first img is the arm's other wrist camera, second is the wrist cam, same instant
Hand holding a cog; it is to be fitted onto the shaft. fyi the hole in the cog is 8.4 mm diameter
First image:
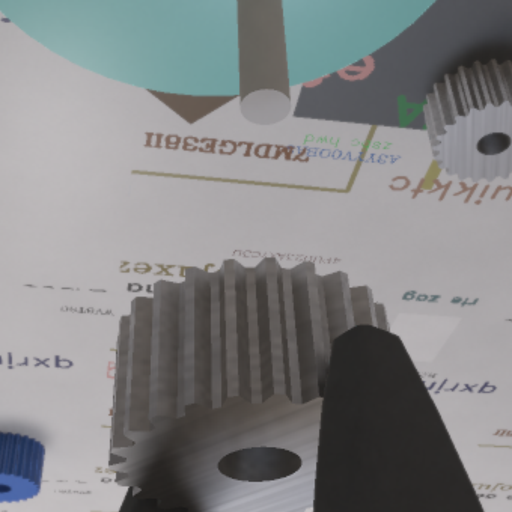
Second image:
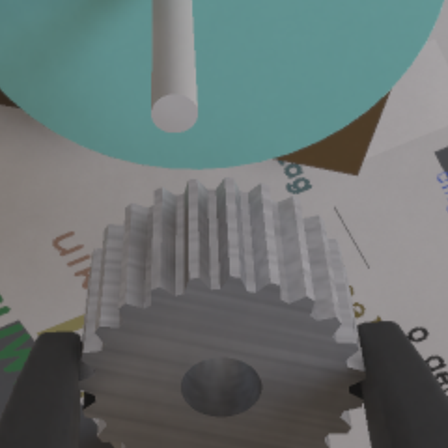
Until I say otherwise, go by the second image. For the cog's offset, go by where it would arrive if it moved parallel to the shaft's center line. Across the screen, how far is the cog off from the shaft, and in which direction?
4 mm to the right
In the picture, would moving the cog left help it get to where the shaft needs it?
Yes
